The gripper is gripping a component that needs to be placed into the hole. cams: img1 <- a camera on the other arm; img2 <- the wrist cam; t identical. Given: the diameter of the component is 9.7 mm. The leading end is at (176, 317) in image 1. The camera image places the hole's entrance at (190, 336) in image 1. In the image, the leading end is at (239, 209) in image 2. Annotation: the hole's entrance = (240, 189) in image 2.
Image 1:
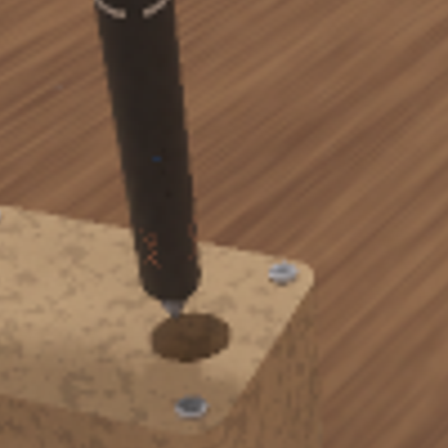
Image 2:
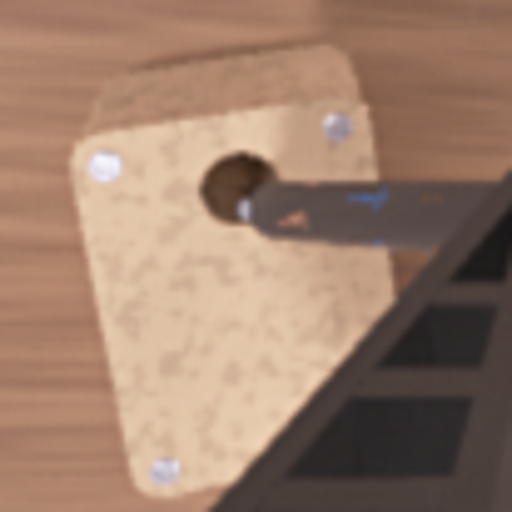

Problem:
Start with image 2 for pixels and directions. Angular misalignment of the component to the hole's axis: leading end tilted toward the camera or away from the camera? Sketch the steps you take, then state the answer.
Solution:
Leading end at (239, 209)
50 mm back along its center line: (375, 214)
If it were straight, that would be at (236, 327)
The difference has a component of 92.4 px toward the camera
At about 6.69 px/mm, that's 92.4 / 6.69 = 13.8 mm
Its back end leans asin(13.8 / 50) = 16° that way, so its leading end points away from the camera
Final answer: Away

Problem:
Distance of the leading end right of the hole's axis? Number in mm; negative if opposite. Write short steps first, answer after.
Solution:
Leading end at (239, 209), hole at (240, 189)
Gap along the axis ≈ 2.8 mm
Pushed straight in, it lands at (239, 204)
Its miss has a component of 1.4 px left
Scale that way ≈ 5.98 px/mm
Offset = 1.4 / 5.98 = 0.2 mm
Final answer: -0.2

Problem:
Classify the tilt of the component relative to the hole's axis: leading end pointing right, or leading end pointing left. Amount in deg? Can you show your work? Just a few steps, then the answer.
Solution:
Leading end at (239, 209)
50 mm back along its center line: (375, 214)
If it were straight, that would be at (236, 327)
The difference has a component of 138.2 px right
At about 7.31 px/mm, that's 138.2 / 7.31 = 18.9 mm
Its back end leans asin(18.9 / 50) = 22° that way, so its leading end points left
Final answer: Left, 22 degrees
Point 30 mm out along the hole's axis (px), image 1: (174, 182)
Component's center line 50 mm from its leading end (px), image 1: (155, 161)
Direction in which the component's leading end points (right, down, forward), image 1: [-0.02, 0.41, 0.91]
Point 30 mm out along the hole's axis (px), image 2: (239, 249)
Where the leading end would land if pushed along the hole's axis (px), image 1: (177, 331)

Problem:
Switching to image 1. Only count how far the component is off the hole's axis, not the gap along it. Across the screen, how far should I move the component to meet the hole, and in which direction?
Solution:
2.0 mm to the right
